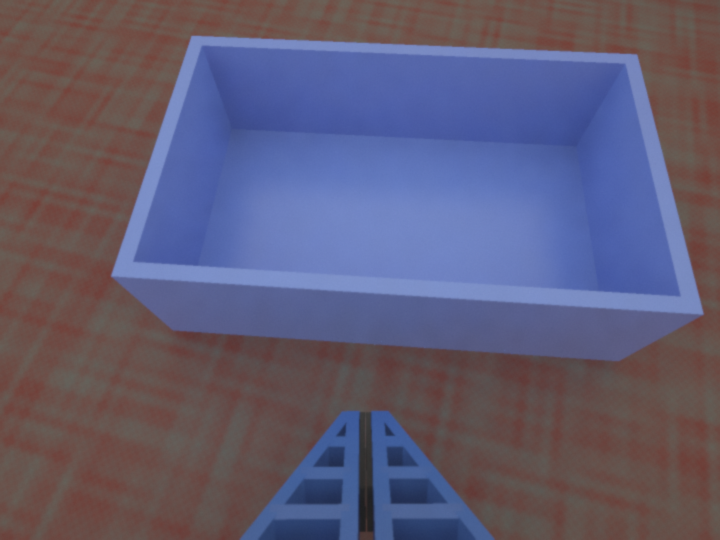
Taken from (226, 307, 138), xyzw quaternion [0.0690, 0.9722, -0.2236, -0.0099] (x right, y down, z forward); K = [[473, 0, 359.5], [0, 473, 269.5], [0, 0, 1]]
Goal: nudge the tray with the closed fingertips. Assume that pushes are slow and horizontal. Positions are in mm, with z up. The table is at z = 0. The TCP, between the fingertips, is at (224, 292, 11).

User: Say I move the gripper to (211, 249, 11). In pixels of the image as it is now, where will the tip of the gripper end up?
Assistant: (386, 273)

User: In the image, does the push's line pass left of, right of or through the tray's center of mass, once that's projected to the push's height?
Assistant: Through it

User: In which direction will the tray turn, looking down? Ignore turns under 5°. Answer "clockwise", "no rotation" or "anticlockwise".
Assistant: no rotation
